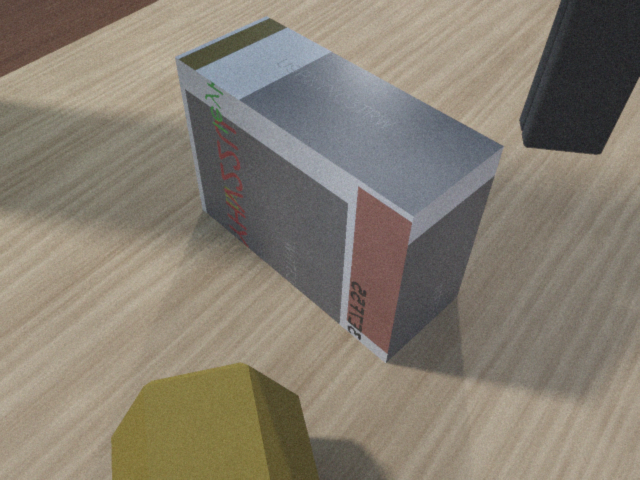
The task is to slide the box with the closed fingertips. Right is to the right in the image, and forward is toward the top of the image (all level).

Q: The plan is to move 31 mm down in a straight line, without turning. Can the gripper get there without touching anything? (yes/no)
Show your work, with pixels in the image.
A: Path of the gripper's tip: (557, 139) to (524, 224)
Height above the table: 99 mm to 68 mm
Nothing is in the way.
Answer: yes
